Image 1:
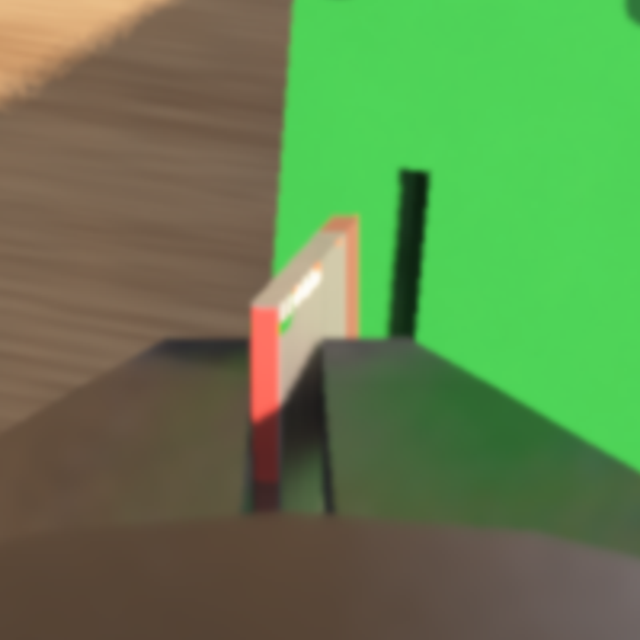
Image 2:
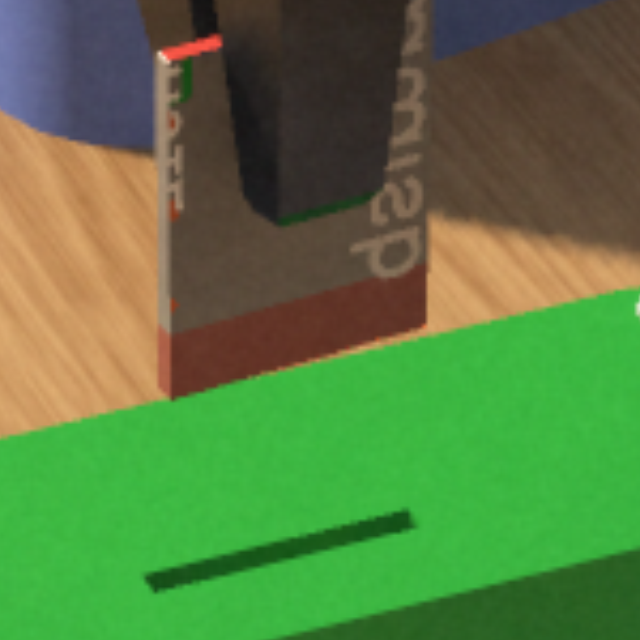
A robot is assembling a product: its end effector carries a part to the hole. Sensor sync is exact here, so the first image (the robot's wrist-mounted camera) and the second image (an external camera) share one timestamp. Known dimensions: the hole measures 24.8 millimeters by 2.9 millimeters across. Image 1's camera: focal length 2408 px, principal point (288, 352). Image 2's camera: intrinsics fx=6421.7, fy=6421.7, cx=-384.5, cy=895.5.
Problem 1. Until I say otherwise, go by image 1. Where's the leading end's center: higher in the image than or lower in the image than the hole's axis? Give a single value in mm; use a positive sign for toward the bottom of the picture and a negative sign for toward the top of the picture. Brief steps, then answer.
Leading end at (345, 362), hole at (402, 307)
Gap along the axis ≈ 20.1 mm
Pushed straight in, it lands at (383, 306)
Its miss has a component of 0.0 px toward the top of the picture
Scale that way ≈ 10.99 px/mm
Offset = 0.0 / 10.99 = 0.0 mm
So: 0.0

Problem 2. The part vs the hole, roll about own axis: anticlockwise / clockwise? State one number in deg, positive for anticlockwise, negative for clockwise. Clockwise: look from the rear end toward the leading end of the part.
4

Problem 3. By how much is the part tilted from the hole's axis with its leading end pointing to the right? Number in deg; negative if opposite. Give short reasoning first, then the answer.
Leading end at (345, 362)
30 mm back along its center line: (271, 468)
If it were straight, that would be at (271, 468)
The difference has a component of 0.0 px to the right
At about 14.26 px/mm, that's 0.0 / 14.26 = 0.0 mm
Its rear end leans asin(0.0 / 30) = 0° that way
So: 0

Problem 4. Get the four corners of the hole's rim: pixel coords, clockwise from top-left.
(398, 167), (431, 171), (406, 443), (374, 438)

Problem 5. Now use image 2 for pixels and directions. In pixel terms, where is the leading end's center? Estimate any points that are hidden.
(293, 359)

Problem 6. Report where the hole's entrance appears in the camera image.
(282, 550)

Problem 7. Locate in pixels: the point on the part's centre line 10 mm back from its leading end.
(293, 256)

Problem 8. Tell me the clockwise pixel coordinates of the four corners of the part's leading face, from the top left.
(158, 390), (414, 316), (426, 328), (170, 402)

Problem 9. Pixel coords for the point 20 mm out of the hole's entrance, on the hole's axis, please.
(283, 351)

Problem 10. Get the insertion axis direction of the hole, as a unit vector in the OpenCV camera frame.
[0.06, 0.80, 0.60]

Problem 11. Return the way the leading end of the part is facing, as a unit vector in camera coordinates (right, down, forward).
[0.06, 0.80, 0.60]

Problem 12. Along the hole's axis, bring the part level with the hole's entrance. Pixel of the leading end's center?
(292, 560)

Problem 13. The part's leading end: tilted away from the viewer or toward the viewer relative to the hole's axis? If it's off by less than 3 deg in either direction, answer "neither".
neither
